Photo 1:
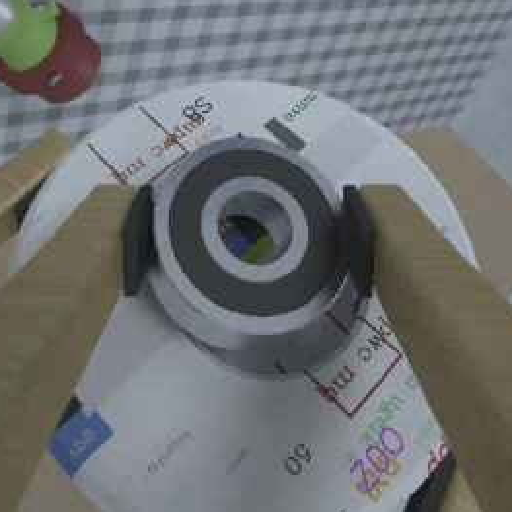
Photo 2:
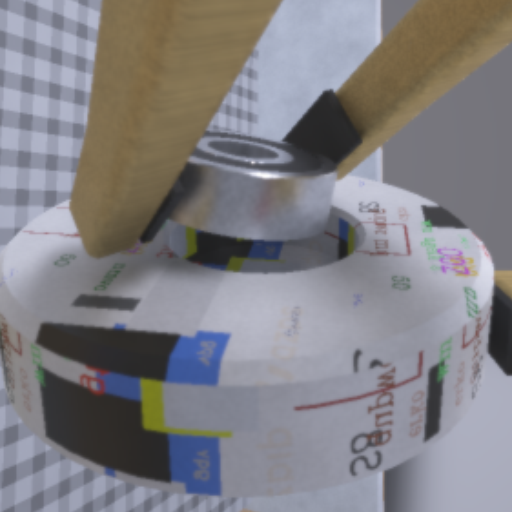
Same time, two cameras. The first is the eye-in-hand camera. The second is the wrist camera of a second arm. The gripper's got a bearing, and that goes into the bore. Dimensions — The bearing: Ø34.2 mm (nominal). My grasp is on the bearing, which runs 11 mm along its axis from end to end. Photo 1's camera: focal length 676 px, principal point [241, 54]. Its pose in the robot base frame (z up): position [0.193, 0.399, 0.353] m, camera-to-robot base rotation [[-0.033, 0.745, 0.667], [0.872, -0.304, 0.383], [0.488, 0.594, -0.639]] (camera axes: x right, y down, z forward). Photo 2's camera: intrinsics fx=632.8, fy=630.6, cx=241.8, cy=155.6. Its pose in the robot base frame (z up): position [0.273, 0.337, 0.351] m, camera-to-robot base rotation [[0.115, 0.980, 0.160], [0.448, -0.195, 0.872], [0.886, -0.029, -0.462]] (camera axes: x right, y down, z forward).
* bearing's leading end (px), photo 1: [240, 249]
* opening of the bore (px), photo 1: [269, 270]
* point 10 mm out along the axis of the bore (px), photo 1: [274, 247]
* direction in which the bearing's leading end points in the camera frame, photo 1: [-0.23, 0.58, 0.78]
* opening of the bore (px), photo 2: [263, 228]
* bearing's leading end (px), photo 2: [233, 205]
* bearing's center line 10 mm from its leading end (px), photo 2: [242, 152]
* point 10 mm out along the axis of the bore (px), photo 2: [263, 177]
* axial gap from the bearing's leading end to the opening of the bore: 5.4 mm
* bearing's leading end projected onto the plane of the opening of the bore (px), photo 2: [234, 233]
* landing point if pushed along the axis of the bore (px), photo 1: [239, 261]
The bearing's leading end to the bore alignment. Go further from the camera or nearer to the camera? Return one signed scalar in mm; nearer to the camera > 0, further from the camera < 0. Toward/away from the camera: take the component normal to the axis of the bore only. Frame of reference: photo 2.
-1.8
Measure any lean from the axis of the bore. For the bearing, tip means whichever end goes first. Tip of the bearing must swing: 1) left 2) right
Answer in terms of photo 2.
2
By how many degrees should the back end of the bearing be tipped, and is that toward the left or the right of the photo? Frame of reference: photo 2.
10°, toward the left.
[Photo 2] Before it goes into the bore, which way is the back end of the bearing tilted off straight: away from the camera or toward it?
The back end is tilted 3° away from the camera.
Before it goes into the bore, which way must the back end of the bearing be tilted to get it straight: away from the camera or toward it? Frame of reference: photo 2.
The back end must be tilted 3° toward the camera.
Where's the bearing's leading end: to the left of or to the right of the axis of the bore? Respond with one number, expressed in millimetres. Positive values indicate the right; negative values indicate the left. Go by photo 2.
-5.4
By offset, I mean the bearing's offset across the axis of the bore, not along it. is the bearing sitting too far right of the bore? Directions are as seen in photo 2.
no
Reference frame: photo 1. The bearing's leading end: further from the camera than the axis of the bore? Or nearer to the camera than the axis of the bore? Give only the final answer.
further
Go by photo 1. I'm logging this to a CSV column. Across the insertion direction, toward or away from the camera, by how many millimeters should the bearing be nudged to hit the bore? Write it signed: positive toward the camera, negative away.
0.7
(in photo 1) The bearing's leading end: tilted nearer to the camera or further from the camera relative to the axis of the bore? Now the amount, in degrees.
1° further
